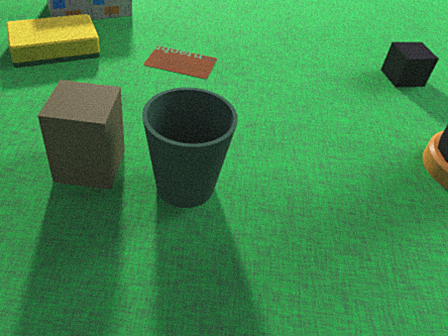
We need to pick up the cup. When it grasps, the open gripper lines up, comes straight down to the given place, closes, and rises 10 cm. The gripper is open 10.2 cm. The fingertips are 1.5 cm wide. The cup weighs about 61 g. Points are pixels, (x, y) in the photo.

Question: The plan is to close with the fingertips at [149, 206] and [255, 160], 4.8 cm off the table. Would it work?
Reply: No
